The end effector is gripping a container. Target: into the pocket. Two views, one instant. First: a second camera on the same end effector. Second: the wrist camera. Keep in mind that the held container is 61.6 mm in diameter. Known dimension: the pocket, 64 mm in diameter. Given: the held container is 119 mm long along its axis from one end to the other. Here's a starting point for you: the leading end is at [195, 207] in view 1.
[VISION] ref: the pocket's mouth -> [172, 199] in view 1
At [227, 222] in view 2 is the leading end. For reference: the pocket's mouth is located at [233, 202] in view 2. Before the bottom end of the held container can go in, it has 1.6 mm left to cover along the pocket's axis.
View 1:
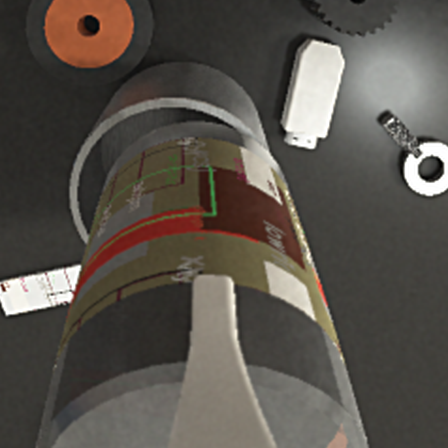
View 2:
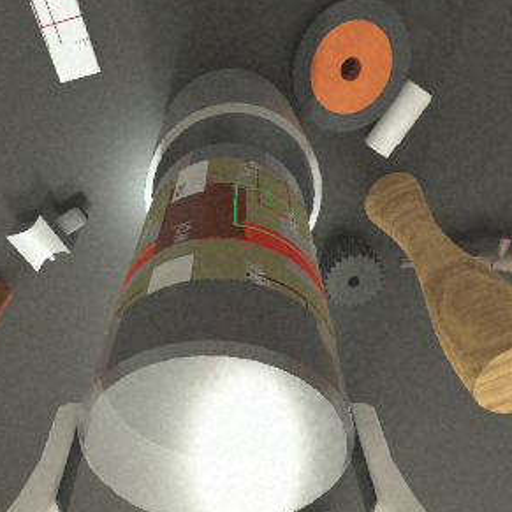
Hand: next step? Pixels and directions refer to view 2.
Swing the container's tail end 3° to the right, pivoting on its leading end. Shift the container 2.5 mm to the right and 7.4 mm toward the viewer. Then push it straight in.
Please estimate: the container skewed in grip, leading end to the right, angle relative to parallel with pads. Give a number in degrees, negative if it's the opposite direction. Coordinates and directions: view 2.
+2
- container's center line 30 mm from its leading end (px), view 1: [196, 251]
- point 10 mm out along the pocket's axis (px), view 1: [171, 211]
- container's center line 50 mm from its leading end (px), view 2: [224, 288]
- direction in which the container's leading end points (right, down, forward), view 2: [0.04, -0.67, 0.74]
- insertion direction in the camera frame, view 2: [0.00, -0.65, 0.76]
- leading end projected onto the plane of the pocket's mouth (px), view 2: [227, 220]
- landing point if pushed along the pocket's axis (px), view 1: [195, 206]
